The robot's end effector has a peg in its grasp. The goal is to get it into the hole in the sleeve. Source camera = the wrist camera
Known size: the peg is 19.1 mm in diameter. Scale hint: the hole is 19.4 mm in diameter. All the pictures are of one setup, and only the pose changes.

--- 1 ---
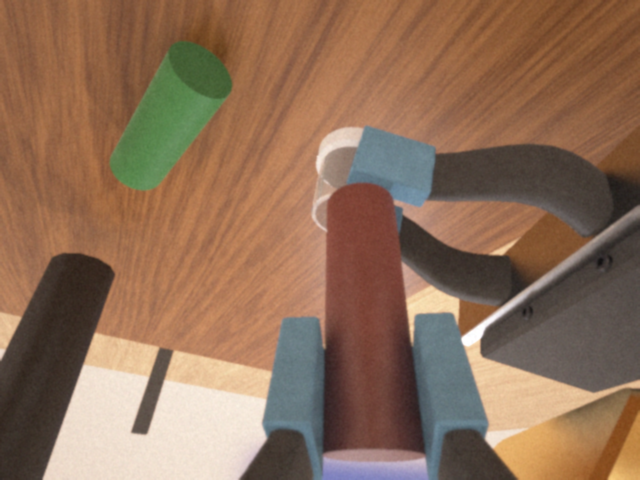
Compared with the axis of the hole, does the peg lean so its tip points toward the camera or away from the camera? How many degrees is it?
1 degree away
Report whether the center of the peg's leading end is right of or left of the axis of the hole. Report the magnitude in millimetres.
4 mm right
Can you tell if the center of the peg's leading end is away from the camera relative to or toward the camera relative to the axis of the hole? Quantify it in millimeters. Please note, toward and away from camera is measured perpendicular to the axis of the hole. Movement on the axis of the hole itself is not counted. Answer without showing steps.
10 mm toward
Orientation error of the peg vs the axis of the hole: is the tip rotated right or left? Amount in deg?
7 degrees left

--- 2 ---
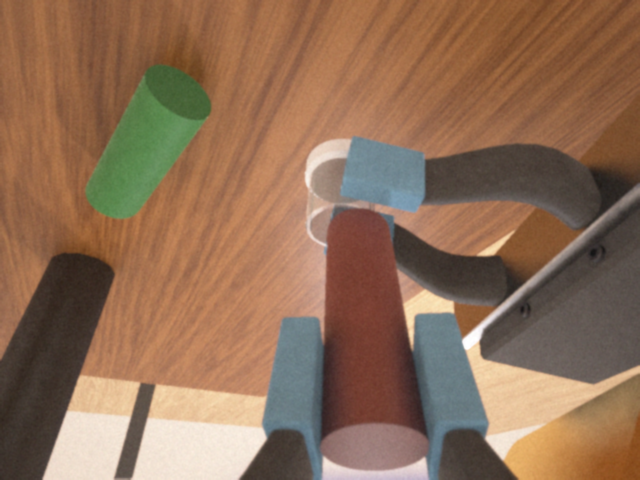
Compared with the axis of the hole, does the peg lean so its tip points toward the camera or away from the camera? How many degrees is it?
14 degrees away
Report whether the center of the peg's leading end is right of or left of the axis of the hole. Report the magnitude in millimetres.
5 mm right
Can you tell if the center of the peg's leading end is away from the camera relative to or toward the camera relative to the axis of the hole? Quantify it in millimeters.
0 mm
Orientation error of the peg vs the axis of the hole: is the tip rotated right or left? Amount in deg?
1 degree left

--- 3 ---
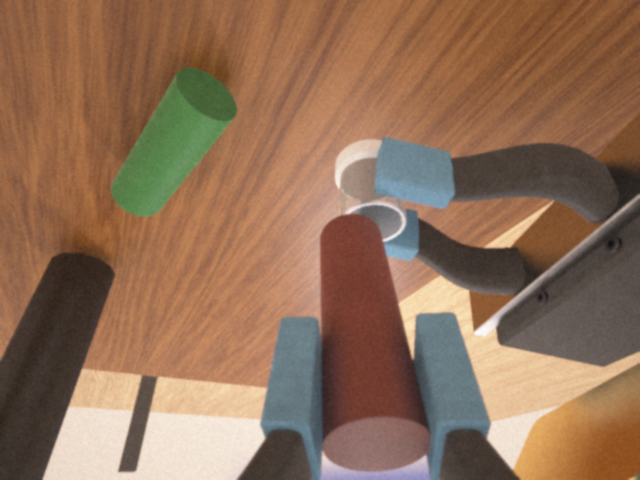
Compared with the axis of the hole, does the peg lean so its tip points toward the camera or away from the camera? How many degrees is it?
18 degrees away
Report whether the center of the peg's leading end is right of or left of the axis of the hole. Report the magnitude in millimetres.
7 mm left
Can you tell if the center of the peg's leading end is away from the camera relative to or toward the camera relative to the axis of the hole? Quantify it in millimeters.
4 mm toward
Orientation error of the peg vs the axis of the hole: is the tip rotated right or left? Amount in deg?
4 degrees left

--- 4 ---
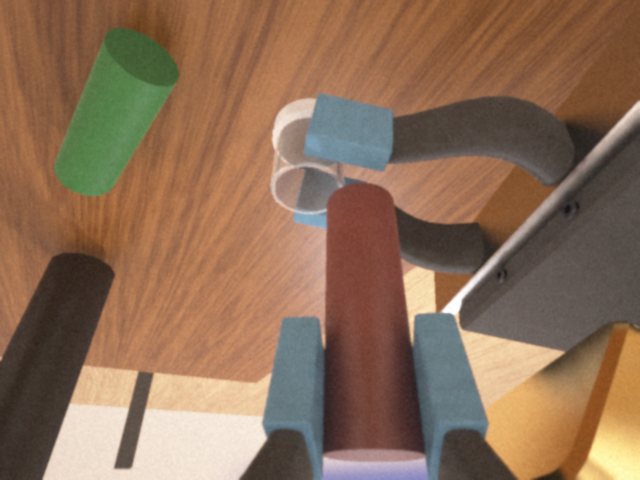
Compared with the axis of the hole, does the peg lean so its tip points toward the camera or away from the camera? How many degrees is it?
0 degrees
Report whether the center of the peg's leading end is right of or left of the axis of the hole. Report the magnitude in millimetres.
15 mm right
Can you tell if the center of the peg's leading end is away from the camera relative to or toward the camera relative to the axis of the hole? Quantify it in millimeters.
0 mm
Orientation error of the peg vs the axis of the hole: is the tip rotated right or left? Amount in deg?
0 degrees

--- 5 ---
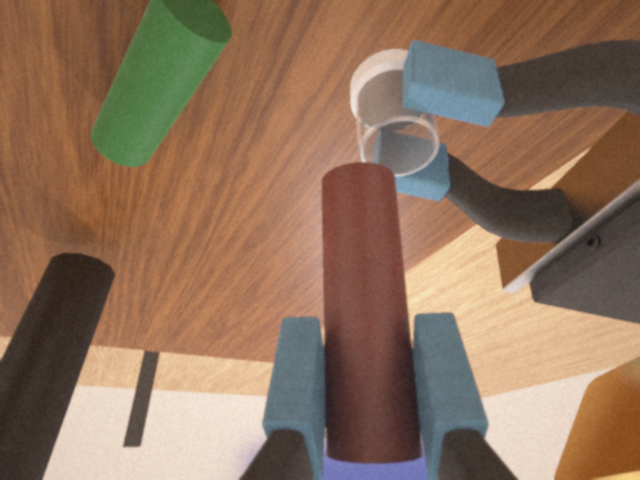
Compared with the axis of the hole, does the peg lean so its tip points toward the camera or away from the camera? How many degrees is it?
13 degrees toward
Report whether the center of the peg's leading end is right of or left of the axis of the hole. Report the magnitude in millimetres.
11 mm left
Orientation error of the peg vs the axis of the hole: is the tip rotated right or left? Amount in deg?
1 degree right

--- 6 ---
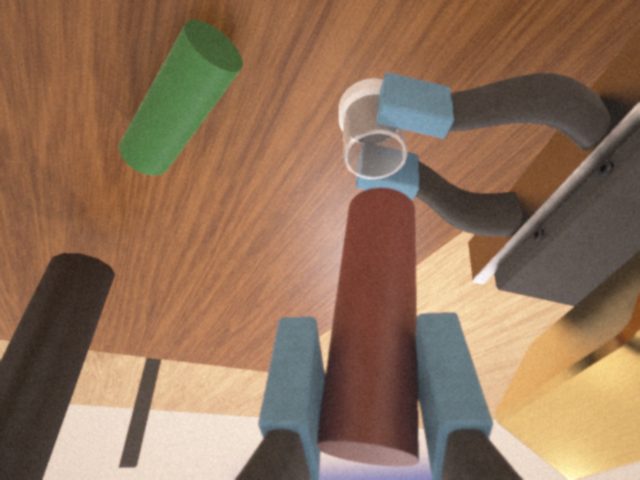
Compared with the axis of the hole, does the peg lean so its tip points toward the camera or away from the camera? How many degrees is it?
4 degrees away
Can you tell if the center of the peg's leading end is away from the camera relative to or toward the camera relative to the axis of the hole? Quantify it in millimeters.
5 mm toward
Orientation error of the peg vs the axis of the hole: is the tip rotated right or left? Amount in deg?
7 degrees right
